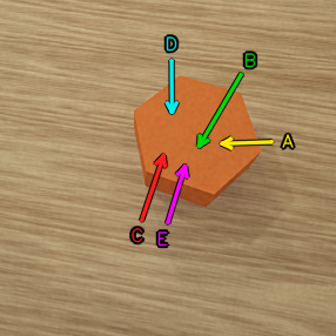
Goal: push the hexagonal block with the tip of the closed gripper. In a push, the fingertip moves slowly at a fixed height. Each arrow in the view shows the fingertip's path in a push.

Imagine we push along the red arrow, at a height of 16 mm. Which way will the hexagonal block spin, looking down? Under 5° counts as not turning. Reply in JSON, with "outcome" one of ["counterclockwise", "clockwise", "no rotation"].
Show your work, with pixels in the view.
The push goes from [141, 220] to [163, 155].
In the view, it goes mostly up.
The center of mass is at [192, 139].
The push's line passes left of the center of mass.
Pushing up, left of the center of mass, turns it clockwise.
Answer: {"outcome": "clockwise"}
